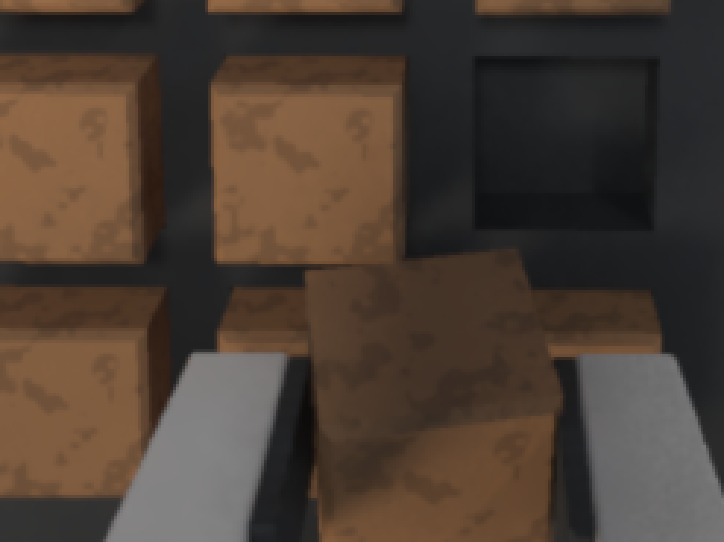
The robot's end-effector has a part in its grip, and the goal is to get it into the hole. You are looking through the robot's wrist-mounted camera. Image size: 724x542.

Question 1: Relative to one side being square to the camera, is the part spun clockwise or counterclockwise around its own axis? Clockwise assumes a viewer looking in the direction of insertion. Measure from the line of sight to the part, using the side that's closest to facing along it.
clockwise

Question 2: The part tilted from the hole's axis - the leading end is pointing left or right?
left

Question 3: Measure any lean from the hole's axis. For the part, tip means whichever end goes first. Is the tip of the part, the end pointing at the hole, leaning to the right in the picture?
No

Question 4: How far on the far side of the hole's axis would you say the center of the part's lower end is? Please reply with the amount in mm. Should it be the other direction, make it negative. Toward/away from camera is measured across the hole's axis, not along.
10.8

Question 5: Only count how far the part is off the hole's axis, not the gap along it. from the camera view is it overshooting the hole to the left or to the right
to the left

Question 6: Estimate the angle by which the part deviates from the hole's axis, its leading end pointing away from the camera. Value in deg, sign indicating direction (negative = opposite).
-15

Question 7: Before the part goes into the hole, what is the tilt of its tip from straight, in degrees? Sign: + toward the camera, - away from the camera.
+15°
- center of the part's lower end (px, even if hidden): [410, 333]
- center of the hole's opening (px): [564, 144]
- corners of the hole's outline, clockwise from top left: [473, 55], [659, 56], [654, 231], [473, 230]
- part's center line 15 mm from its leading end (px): [433, 453]
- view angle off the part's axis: 45°
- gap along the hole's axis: 22.7 mm
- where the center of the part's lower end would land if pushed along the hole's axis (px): [420, 234]
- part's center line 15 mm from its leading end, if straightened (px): [403, 420]
